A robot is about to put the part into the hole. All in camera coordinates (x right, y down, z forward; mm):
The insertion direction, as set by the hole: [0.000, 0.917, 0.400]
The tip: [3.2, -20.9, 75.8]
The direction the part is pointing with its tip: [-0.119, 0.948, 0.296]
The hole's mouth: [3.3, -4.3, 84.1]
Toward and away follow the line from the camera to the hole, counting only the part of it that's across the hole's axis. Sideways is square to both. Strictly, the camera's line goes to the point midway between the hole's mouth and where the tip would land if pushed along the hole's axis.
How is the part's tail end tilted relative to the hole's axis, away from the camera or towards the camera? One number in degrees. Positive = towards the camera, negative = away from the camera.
-6

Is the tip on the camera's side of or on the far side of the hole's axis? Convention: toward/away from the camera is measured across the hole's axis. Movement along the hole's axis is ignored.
Camera's side

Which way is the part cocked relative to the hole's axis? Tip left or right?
Left
